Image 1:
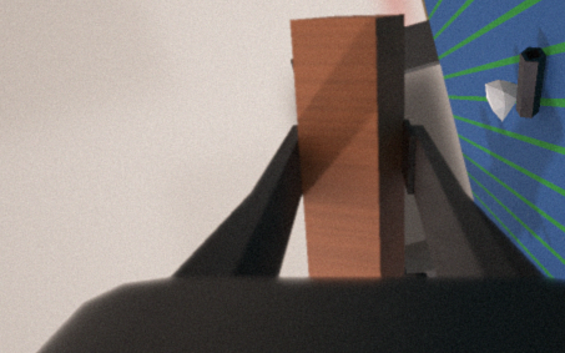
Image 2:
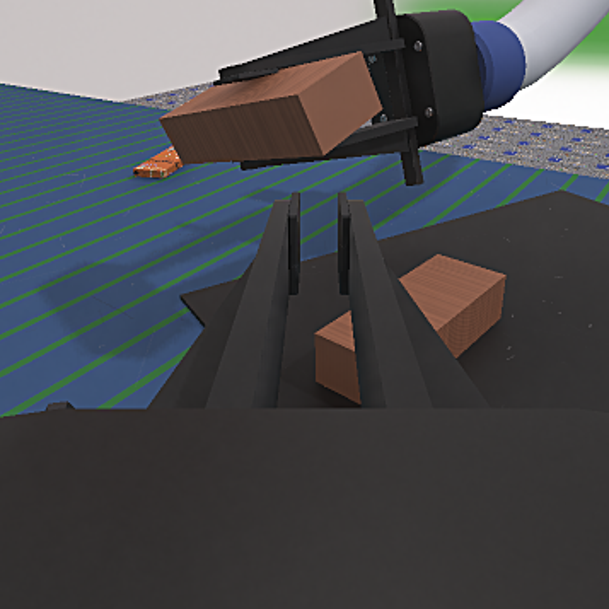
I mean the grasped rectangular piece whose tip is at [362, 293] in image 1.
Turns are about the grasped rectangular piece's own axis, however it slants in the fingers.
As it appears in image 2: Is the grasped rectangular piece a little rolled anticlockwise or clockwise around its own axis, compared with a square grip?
Anticlockwise

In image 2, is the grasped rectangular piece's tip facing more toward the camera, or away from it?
Toward
